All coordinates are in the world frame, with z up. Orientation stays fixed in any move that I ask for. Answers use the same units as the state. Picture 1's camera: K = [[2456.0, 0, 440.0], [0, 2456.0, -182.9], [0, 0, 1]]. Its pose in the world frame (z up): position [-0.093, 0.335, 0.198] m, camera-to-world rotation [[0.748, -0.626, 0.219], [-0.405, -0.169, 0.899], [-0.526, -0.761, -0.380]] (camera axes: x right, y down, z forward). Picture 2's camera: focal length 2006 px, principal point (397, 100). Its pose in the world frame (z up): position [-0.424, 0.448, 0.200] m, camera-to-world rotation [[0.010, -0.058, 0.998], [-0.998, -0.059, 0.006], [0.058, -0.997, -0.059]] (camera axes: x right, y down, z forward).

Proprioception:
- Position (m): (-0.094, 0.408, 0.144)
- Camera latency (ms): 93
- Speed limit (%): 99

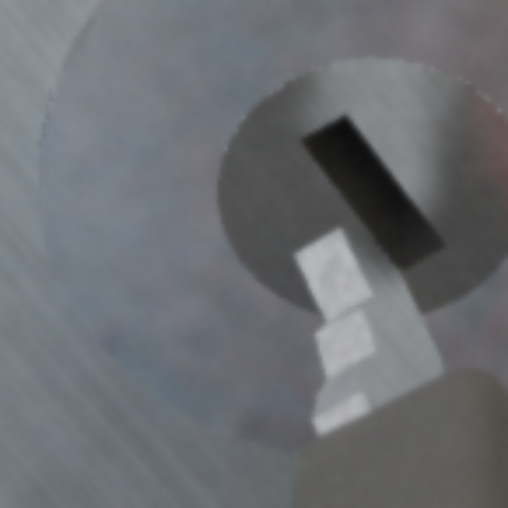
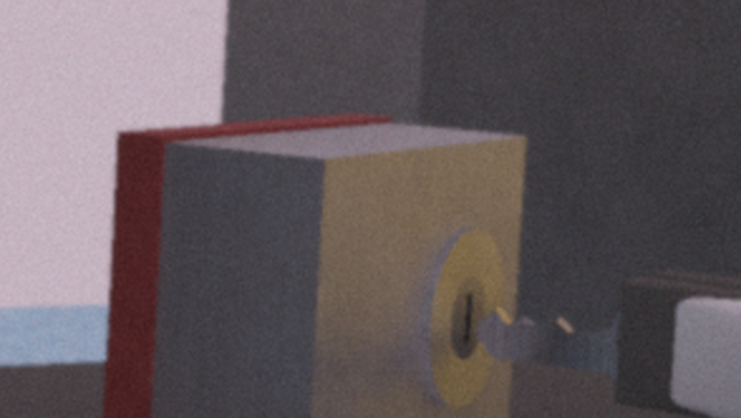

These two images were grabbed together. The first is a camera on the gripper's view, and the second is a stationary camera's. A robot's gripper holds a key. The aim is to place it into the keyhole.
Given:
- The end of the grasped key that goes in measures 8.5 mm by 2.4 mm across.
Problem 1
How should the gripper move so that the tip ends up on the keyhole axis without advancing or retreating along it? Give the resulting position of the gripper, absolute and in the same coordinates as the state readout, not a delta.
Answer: (-0.093, 0.407, 0.145)
